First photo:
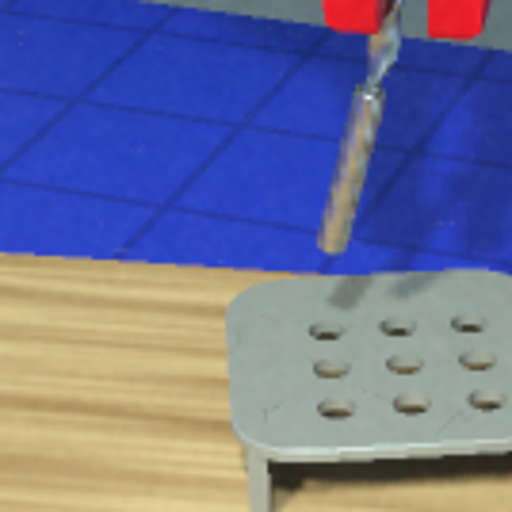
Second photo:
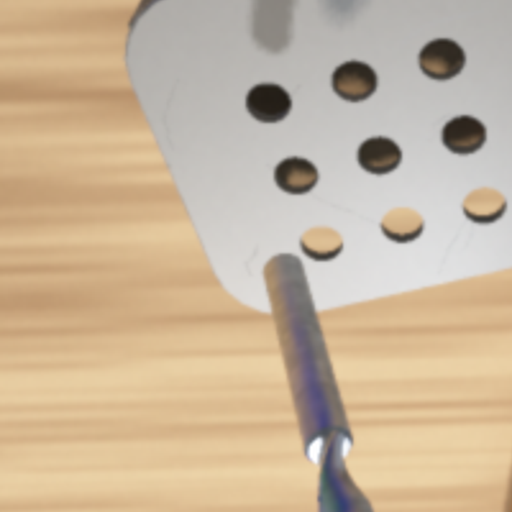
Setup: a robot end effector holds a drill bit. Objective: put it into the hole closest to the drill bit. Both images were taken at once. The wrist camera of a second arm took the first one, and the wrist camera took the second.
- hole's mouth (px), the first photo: (331, 368)
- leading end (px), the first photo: (330, 247)
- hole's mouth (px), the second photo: (296, 175)
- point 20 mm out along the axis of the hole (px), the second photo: (282, 275)
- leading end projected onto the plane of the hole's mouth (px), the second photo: (296, 169)
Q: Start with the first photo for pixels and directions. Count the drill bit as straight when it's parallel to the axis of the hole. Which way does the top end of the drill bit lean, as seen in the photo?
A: Right
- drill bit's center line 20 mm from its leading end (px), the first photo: (361, 127)
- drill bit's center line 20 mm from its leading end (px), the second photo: (316, 398)
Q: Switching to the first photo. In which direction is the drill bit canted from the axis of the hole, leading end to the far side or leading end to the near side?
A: far side
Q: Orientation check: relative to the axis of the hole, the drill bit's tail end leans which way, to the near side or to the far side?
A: near side
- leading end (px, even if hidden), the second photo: (282, 267)
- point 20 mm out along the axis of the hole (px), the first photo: (328, 250)
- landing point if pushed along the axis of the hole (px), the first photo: (333, 364)
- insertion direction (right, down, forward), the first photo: [0.02, 0.79, 0.61]
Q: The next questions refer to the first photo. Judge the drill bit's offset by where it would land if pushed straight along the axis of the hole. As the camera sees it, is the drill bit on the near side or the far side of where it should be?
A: the far side
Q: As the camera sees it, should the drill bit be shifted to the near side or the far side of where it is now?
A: the near side
